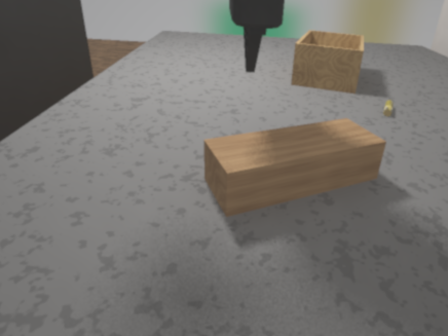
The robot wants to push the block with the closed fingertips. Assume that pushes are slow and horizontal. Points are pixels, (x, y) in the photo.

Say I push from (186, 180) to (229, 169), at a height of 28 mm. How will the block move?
It slides along with almost no turn.
